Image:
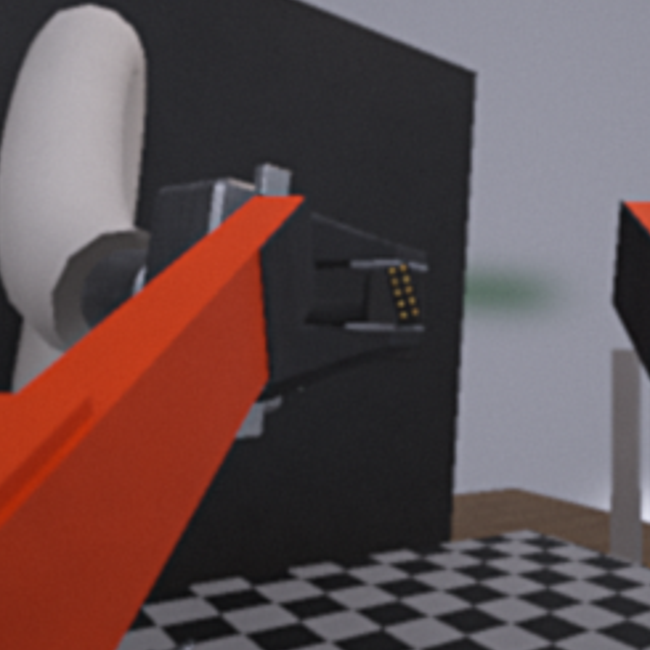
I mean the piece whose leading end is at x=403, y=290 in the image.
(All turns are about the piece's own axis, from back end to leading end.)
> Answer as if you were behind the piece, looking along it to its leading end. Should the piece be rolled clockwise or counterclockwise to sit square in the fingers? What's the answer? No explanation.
Counterclockwise
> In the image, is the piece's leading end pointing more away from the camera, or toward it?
Toward
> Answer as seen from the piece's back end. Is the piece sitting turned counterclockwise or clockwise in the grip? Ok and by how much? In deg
Clockwise, 19°
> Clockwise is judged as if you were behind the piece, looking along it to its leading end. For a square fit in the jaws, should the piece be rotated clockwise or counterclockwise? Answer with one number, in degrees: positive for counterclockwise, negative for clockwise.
19
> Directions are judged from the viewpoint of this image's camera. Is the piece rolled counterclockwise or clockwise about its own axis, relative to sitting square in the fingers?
Counterclockwise
